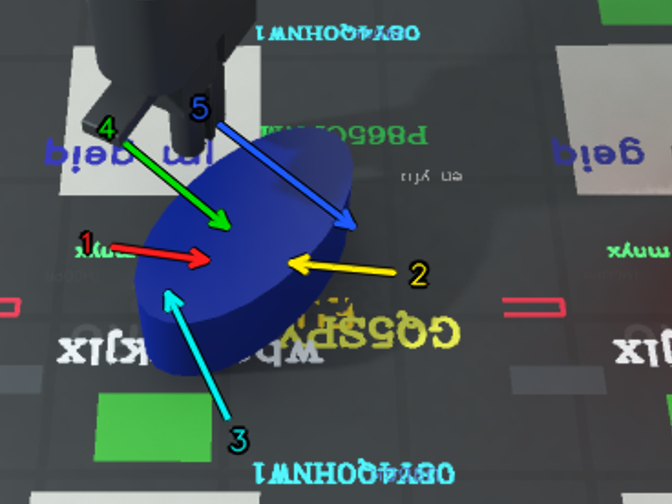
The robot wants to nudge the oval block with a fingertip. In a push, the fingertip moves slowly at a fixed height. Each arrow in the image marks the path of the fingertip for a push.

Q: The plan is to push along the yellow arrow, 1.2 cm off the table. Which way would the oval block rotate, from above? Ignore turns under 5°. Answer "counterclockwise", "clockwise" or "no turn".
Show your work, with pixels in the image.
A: The push goes from (393, 272) to (291, 263).
In the image, it goes mostly left.
The center of mass is at (247, 250). Projected to the push's height, it's at (247, 258).
The push's line passes through the center of mass.
Pushing left, through the center of mass, slides it with almost no turn.
Answer: no turn
